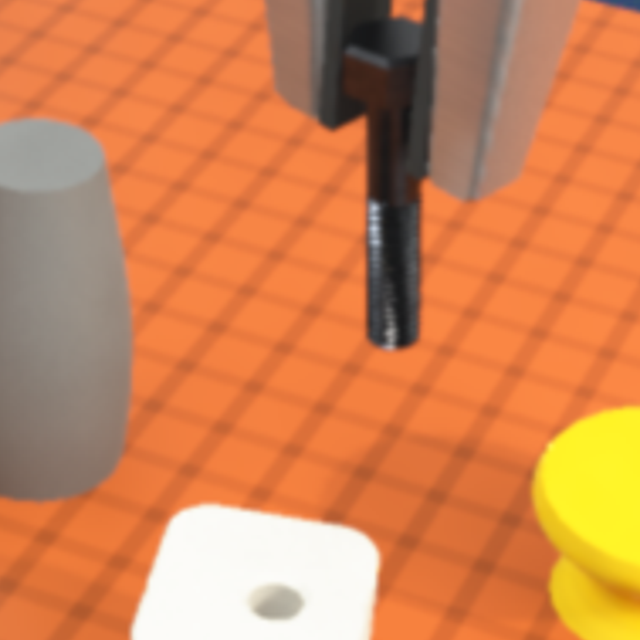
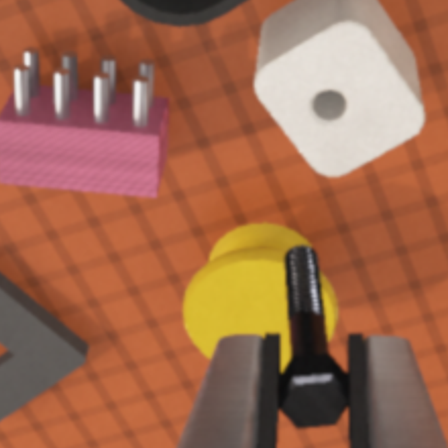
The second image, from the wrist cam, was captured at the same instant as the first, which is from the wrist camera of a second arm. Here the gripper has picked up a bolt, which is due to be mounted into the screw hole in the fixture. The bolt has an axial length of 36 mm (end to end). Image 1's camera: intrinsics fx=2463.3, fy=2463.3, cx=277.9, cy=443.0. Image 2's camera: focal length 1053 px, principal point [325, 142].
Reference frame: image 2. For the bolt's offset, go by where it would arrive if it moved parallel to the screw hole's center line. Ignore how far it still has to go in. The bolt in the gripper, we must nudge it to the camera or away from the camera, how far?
To the camera, 10.2 mm.
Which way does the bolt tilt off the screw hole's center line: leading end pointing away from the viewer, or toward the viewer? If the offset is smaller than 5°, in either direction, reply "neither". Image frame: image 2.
neither
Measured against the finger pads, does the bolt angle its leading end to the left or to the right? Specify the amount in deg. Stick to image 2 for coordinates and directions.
Left, 4°
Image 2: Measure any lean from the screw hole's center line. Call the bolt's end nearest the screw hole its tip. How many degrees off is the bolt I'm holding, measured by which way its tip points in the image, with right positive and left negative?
-4°
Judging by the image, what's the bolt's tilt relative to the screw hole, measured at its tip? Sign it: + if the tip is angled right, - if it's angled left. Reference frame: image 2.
-4°
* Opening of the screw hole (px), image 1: [275, 596]
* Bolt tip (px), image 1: [393, 336]
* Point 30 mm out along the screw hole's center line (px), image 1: [291, 389]
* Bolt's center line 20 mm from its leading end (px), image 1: [394, 176]
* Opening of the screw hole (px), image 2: [330, 107]
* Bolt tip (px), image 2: [300, 258]
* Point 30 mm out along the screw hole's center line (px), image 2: [331, 192]
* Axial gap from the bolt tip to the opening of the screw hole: 34.9 mm
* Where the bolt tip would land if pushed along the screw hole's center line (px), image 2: [304, 152]
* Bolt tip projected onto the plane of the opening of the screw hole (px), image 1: [367, 579]
